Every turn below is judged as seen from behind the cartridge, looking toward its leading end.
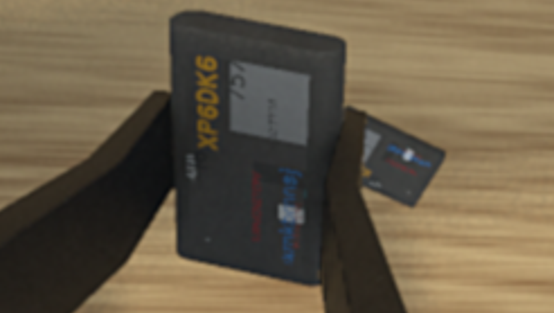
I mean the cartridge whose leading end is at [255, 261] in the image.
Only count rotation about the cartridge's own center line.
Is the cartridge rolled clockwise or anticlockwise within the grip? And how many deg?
12° clockwise

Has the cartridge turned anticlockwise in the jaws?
no

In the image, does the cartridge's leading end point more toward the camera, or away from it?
away
